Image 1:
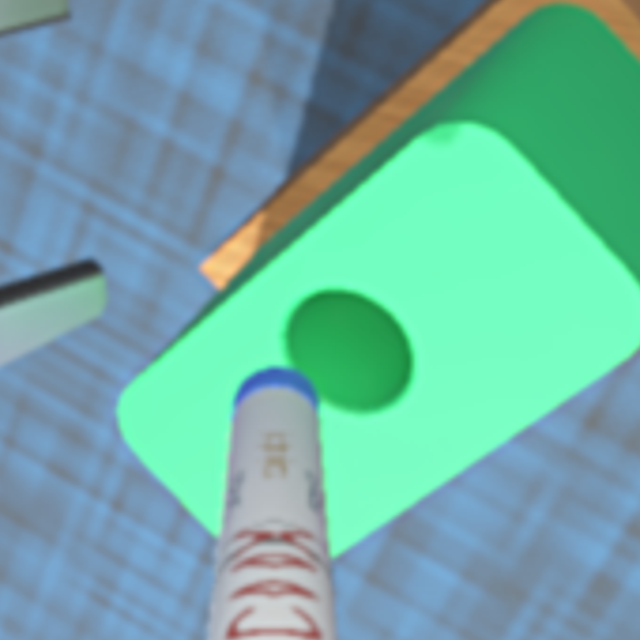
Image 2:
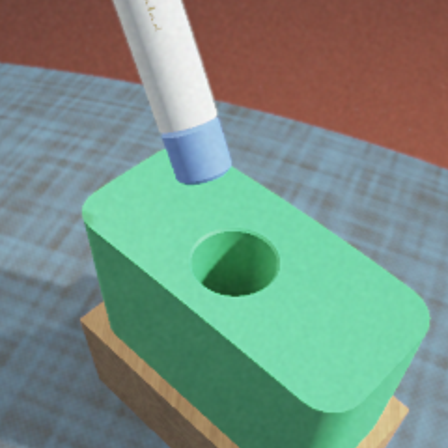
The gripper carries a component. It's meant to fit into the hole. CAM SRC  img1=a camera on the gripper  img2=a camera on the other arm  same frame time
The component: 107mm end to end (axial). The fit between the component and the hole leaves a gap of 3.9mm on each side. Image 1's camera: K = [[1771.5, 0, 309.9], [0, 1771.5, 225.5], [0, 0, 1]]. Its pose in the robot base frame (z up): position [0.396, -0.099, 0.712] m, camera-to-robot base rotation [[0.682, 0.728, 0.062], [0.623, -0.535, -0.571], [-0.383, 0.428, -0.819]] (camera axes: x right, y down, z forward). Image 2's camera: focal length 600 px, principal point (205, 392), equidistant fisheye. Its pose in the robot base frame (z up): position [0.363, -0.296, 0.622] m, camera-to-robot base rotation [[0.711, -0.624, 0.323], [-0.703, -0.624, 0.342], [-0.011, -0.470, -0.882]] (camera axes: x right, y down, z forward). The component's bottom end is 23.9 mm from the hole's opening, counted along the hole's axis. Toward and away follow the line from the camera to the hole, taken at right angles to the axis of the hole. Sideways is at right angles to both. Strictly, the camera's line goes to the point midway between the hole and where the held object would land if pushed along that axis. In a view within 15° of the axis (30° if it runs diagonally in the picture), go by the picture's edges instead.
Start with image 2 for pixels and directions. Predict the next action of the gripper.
Swing the component's tail end 17° right and 24° closer to the camera, pivoting on its leading end. Move the component 5.9 mm right. Then slide it straight in.

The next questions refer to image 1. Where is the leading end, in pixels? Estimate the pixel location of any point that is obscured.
(275, 405)

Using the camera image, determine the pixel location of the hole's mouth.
(347, 351)

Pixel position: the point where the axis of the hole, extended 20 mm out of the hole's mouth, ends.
(288, 430)

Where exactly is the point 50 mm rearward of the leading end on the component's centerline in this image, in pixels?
(274, 556)

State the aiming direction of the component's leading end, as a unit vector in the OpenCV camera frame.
[-0.02, -0.18, 0.98]

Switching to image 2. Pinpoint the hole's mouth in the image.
(234, 260)

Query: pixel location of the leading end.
(205, 176)

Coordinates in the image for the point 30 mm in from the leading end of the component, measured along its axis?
(154, 22)

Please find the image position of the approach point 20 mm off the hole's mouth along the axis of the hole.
(237, 192)

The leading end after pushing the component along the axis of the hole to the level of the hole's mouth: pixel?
(206, 259)

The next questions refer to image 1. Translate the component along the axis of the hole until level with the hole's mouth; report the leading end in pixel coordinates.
(347, 313)
